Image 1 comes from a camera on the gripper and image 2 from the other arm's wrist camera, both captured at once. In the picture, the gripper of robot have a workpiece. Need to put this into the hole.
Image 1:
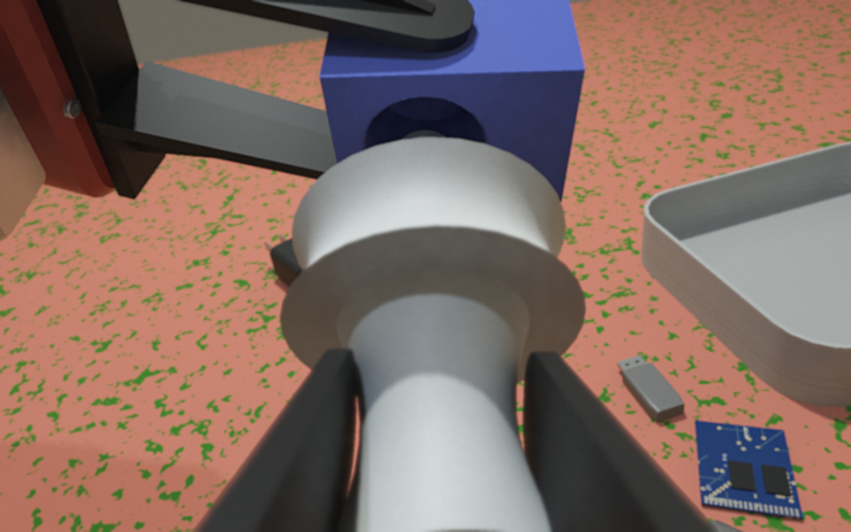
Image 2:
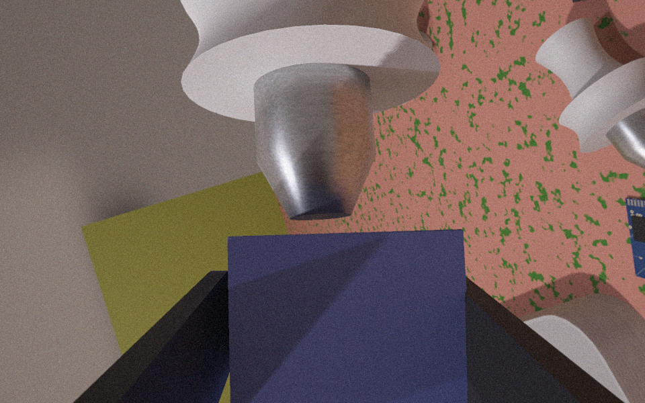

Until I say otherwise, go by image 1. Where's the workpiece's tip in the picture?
(424, 152)

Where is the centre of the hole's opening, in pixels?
(425, 149)

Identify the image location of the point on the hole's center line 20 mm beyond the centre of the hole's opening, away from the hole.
(423, 219)

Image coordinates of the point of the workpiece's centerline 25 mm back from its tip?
(429, 243)

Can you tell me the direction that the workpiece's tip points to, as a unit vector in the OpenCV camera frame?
[-0.03, -0.77, 0.64]

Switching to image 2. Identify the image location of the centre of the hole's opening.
(331, 234)

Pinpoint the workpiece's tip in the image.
(320, 216)

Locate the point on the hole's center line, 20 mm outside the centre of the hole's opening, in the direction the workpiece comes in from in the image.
(327, 129)

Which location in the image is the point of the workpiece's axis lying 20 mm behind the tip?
(313, 113)

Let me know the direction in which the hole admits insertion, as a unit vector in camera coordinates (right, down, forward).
[0.03, 1.00, -0.08]

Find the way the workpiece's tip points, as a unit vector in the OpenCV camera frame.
[0.07, 0.99, -0.13]

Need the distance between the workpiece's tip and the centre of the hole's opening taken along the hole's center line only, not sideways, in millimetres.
3.4

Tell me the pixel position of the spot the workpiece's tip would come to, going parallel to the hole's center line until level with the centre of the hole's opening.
(321, 234)

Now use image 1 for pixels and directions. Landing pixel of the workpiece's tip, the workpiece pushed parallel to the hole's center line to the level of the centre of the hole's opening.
(424, 142)

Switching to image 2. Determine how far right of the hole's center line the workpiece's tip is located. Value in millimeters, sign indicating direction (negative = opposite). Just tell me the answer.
-1.9

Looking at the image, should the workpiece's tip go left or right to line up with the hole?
right

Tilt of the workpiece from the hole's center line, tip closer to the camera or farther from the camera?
closer

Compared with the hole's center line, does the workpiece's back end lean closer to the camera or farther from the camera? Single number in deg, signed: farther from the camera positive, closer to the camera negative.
3

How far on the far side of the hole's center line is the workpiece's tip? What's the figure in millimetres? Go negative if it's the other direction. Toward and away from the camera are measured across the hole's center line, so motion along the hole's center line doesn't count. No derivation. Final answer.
-0.3

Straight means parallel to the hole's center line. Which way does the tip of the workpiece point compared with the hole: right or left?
Right
